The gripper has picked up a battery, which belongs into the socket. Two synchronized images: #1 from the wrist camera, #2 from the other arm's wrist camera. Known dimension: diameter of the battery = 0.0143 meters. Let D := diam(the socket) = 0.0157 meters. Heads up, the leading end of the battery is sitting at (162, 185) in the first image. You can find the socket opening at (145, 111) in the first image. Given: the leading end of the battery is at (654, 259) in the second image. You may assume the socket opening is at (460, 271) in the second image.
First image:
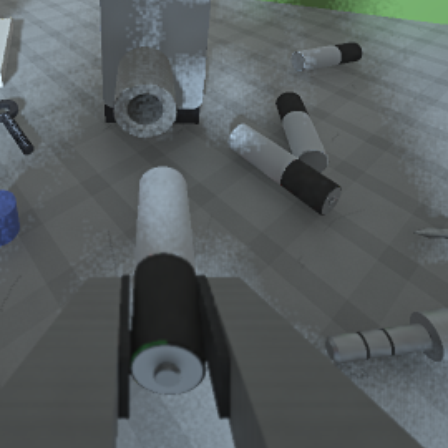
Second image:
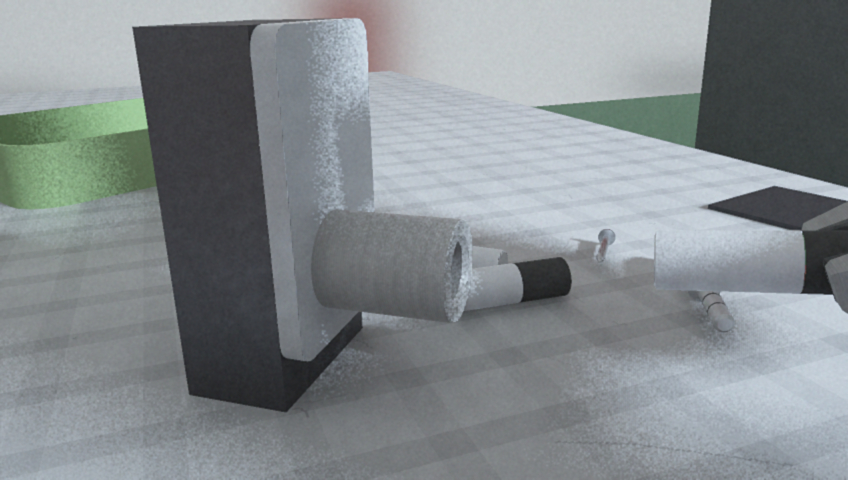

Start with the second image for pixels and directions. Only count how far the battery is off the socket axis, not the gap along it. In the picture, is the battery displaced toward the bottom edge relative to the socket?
No

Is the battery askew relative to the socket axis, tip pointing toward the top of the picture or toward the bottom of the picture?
Down

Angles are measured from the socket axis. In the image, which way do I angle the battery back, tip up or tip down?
Tip up

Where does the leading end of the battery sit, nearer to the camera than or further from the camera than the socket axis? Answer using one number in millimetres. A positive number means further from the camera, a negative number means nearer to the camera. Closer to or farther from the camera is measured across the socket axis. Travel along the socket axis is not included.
2.6

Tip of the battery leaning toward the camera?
No

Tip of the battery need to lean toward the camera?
Yes
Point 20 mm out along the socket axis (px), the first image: (145, 142)
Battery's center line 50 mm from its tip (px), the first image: (167, 370)
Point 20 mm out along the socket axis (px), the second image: (537, 279)
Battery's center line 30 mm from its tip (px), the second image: (795, 262)
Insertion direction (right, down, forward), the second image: [-0.95, -0.08, 0.30]
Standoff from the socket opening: 47.3 mm
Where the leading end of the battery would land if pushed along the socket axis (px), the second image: (465, 243)
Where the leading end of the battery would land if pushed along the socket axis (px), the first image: (157, 99)

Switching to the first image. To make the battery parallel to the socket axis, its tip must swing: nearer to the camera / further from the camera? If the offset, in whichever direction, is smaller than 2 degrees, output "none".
Nearer

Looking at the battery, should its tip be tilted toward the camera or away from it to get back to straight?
toward
